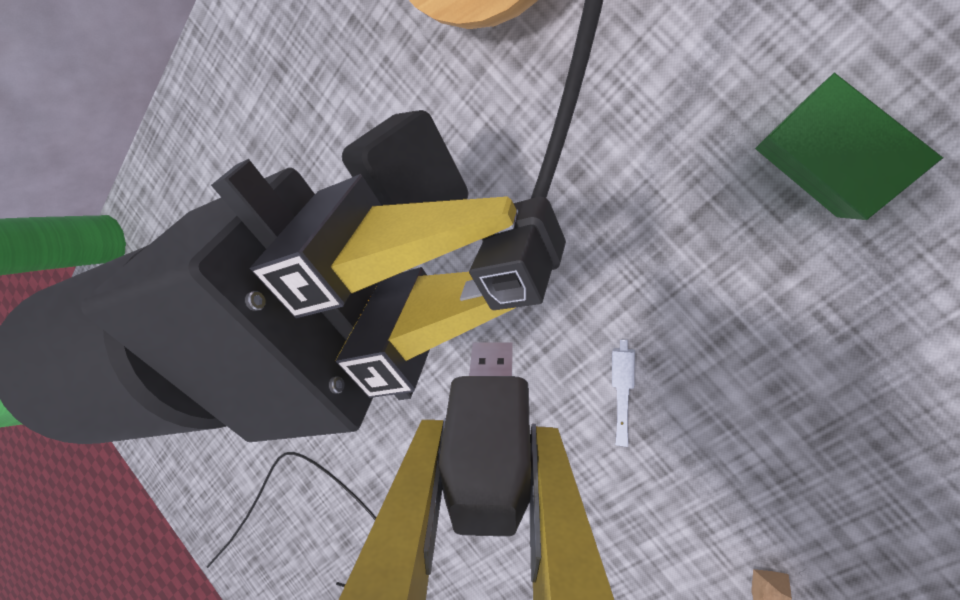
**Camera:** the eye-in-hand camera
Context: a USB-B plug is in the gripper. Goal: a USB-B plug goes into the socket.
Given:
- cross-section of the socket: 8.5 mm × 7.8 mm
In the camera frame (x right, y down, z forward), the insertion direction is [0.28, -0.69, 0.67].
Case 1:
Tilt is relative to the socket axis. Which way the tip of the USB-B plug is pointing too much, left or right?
It points too much to the left.

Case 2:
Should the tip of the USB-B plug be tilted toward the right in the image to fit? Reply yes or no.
yes

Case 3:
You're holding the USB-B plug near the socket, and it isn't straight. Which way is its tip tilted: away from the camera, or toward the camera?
away

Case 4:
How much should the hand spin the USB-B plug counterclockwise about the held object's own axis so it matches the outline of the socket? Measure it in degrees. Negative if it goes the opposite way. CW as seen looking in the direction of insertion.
22

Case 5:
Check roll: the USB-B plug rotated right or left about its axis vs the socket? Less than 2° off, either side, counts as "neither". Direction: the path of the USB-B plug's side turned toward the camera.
right

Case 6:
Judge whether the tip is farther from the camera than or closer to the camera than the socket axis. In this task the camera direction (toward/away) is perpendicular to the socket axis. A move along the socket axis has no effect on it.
farther

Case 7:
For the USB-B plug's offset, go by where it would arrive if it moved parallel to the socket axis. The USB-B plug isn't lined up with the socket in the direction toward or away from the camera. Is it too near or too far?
Too far
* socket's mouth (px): [505, 288]
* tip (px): [493, 354]
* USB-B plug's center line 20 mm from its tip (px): [488, 434]
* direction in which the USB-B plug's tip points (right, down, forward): [0.05, -0.60, 0.80]
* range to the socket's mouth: 10.6 cm

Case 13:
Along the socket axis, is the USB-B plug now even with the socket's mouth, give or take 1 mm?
no
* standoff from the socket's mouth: 15.9 mm
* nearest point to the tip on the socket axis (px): [485, 341]
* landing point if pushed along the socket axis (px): [511, 301]
